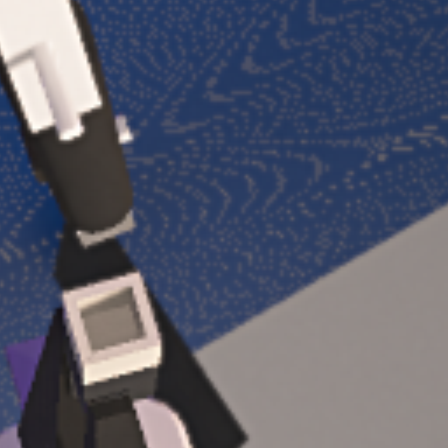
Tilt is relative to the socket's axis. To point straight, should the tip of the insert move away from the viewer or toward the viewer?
toward

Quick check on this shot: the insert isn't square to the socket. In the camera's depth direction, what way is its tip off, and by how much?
Away from the camera, 2.8°

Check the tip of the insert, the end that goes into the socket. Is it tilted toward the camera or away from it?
Away from it

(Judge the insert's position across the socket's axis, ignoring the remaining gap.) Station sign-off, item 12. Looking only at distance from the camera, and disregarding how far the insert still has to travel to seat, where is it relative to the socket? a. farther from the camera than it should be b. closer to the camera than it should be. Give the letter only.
a

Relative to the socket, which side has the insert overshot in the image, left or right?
Left

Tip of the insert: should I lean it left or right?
Left.
